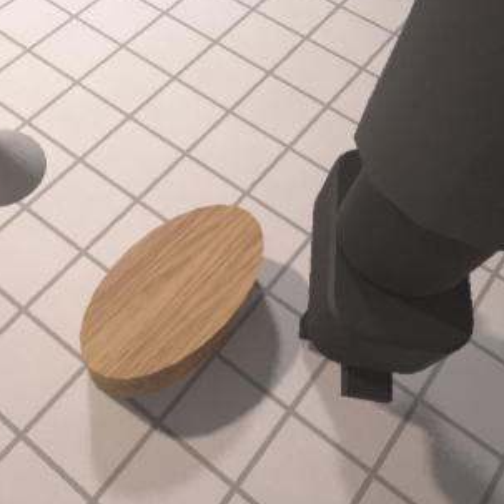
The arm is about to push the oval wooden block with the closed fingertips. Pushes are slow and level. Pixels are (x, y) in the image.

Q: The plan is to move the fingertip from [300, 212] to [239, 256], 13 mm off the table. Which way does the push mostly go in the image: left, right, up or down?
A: left

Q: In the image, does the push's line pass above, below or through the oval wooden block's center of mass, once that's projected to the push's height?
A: Through it

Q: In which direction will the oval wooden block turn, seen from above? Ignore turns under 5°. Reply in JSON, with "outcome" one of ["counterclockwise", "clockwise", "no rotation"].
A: {"outcome": "no rotation"}
